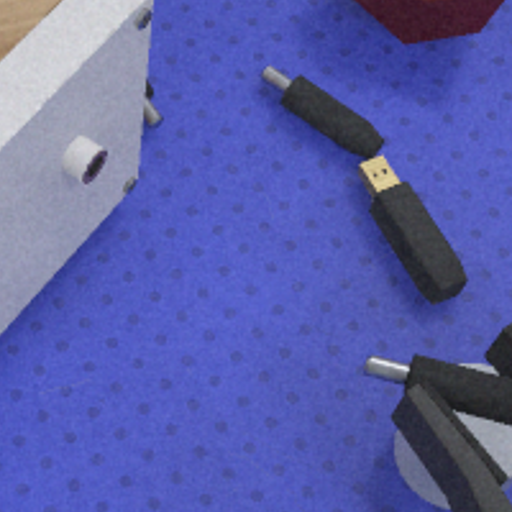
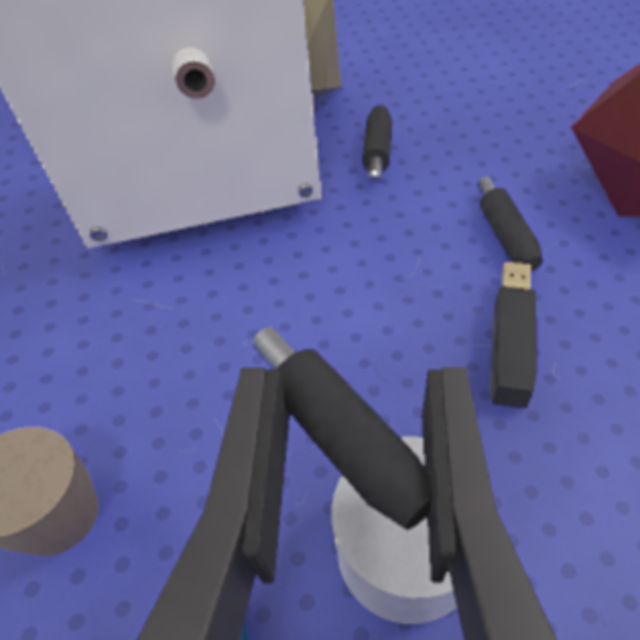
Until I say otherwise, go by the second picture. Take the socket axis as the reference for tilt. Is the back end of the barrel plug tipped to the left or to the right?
right
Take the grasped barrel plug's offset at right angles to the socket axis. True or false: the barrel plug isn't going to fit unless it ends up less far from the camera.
True
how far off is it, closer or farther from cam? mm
farther, 6.8 mm
